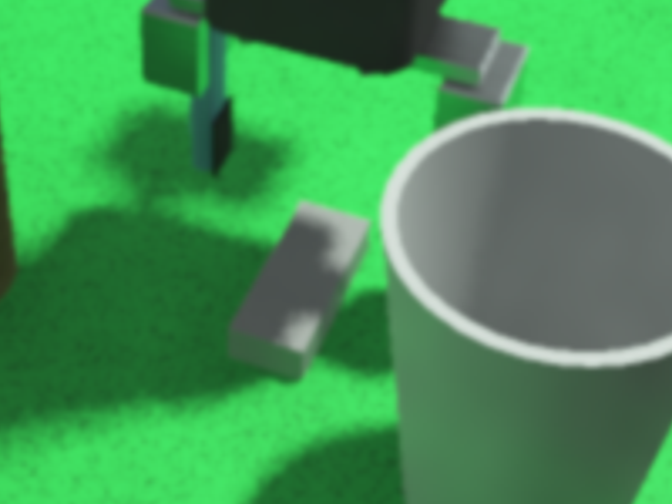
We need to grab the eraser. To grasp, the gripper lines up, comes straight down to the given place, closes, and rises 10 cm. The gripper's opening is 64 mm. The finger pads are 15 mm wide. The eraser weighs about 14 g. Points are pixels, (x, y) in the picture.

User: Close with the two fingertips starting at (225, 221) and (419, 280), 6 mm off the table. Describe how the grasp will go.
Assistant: It's held firmly, and lifts cleanly.
